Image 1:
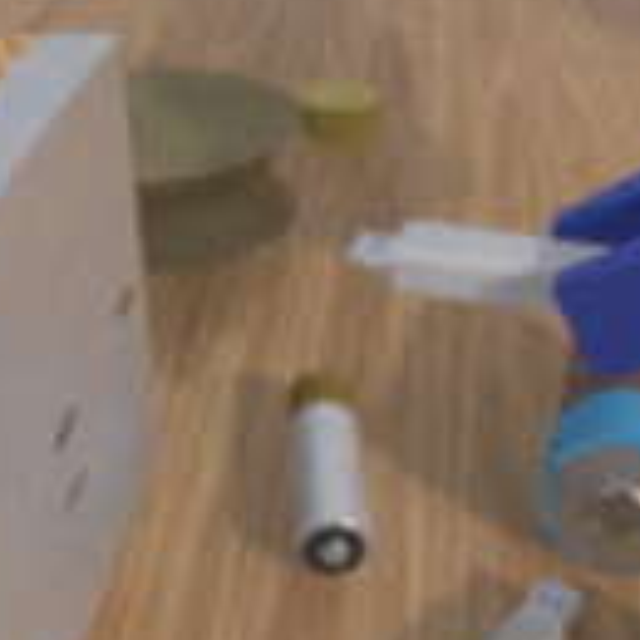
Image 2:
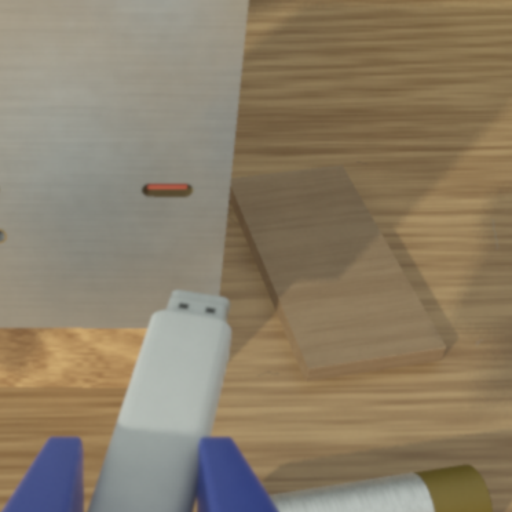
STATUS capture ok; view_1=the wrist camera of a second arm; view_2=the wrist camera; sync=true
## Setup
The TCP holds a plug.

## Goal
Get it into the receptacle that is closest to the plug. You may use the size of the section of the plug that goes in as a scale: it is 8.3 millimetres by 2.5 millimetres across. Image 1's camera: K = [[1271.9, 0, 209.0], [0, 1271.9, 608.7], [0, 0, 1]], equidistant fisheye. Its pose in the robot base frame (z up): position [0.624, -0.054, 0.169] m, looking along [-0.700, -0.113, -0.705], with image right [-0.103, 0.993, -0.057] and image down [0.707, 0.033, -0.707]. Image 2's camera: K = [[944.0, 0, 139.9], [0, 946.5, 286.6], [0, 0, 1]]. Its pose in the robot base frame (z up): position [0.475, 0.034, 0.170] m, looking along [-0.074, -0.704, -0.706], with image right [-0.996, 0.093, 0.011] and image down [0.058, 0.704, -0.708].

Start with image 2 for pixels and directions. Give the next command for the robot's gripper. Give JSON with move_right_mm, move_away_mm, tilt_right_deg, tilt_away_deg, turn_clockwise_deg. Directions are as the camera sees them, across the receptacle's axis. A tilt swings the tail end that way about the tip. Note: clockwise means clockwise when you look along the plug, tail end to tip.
{"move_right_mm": -4.3, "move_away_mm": 9.0, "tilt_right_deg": 13, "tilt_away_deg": 5, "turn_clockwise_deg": 1}
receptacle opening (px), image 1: (126, 301)
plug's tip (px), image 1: (355, 248)
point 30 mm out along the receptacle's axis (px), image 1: (320, 312)
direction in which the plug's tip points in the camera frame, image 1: [-0.90, -0.21, 0.37]
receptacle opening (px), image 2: (167, 190)
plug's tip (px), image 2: (201, 299)
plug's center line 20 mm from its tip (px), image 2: (171, 406)
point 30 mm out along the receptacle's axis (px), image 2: (171, 319)
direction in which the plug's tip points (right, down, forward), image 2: [0.23, -0.64, 0.73]
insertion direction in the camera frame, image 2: [0.00, -0.71, 0.71]
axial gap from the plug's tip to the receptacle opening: 34.8 mm
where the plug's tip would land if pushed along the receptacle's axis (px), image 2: (191, 145)
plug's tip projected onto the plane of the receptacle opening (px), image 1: (126, 237)
